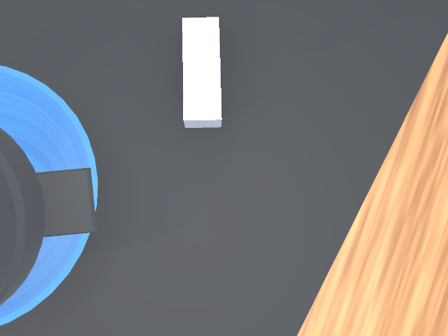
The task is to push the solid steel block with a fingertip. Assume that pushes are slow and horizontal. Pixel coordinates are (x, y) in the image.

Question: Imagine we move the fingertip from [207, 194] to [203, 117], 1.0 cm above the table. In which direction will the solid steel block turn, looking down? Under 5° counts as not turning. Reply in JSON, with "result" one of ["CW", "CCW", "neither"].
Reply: {"result": "neither"}
